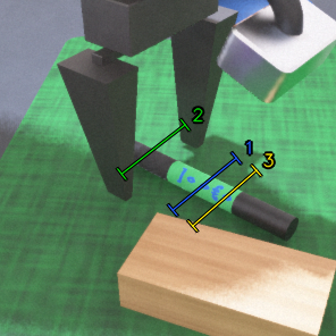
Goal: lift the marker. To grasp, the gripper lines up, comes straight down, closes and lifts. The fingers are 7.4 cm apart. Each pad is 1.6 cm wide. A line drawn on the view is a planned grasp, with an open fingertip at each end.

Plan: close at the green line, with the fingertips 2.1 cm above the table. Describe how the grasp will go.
The fingers miss it, and close on air.
